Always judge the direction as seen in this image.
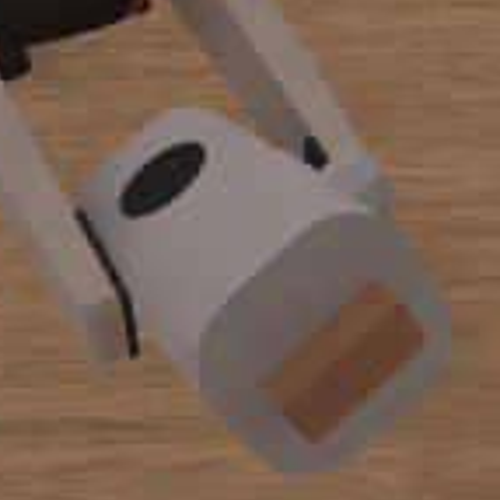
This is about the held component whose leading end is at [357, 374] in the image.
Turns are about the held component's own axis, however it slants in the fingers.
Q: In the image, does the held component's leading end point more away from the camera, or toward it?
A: toward

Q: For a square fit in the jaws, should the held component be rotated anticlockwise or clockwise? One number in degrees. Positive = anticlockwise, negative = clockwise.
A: -24.3
